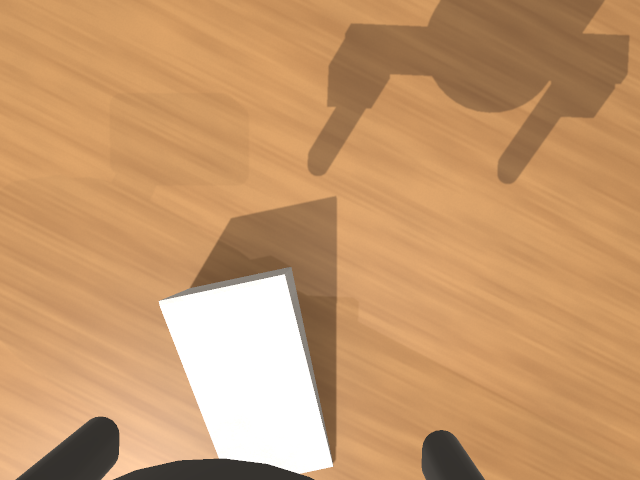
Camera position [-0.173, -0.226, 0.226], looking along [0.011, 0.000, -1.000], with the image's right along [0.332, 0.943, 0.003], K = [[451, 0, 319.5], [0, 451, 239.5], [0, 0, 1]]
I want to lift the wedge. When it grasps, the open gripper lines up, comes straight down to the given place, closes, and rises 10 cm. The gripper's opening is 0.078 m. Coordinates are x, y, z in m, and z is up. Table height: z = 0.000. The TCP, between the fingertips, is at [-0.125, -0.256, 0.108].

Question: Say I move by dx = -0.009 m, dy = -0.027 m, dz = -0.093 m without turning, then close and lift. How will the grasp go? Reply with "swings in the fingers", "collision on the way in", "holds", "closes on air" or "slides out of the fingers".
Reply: holds

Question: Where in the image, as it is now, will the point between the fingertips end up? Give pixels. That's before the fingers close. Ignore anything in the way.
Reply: [231, 354]

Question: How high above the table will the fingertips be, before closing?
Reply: 0.015 m
